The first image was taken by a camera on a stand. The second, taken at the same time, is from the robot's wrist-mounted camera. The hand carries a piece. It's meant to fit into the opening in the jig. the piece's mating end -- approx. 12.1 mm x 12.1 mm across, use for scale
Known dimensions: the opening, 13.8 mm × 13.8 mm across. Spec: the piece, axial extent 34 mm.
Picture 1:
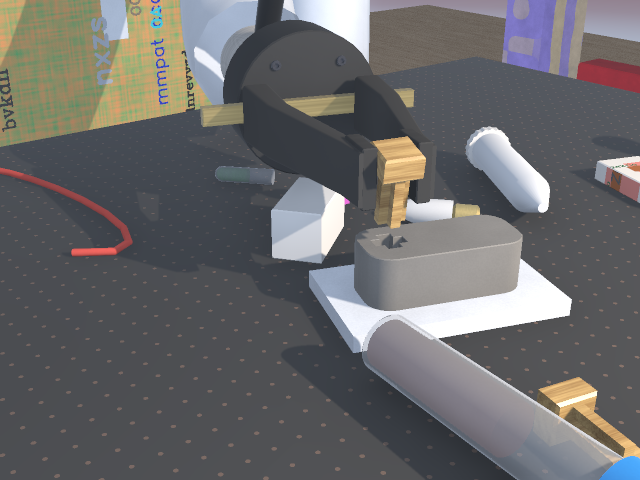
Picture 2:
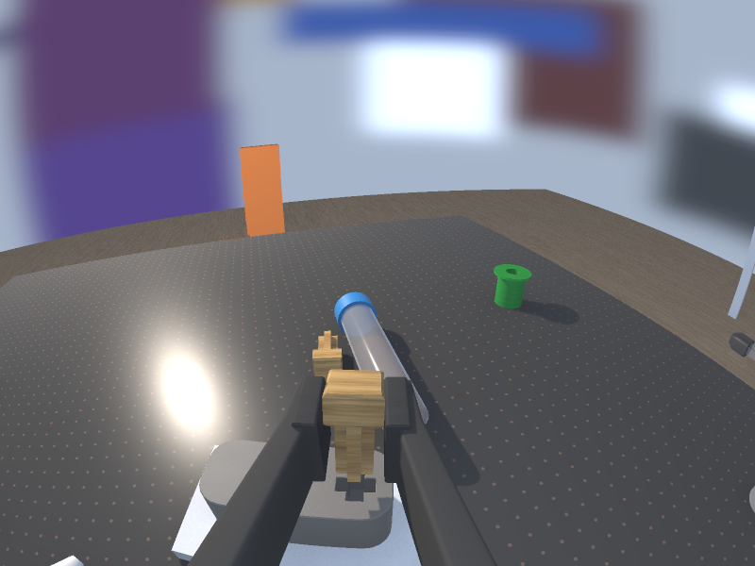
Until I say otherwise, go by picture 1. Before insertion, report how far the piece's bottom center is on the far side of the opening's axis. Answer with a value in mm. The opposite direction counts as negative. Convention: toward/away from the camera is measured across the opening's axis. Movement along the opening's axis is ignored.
0.3

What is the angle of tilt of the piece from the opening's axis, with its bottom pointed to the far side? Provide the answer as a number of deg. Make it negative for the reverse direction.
12

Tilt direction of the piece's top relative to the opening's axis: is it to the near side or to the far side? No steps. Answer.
near side

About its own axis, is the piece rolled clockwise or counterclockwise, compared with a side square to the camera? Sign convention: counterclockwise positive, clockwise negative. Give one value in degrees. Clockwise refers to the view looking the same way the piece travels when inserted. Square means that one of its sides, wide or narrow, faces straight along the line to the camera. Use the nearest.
26

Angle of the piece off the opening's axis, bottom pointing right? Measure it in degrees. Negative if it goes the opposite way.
-3

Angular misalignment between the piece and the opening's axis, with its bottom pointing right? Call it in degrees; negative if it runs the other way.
-3
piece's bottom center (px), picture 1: (389, 219)
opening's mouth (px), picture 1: (389, 240)
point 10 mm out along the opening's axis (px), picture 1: (390, 218)
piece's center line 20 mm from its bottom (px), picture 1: (394, 178)
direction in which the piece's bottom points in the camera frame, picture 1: [-0.04, 0.80, 0.60]
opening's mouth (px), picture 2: (355, 484)
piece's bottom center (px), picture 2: (354, 469)
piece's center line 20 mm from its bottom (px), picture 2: (354, 421)
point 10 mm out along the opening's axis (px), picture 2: (354, 468)
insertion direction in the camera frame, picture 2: [0.00, 0.91, 0.42]
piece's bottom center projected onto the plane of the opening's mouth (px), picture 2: (355, 485)
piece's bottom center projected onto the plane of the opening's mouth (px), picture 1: (388, 240)

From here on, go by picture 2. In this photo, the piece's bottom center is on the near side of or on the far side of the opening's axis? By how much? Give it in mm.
0.3 mm to the near side
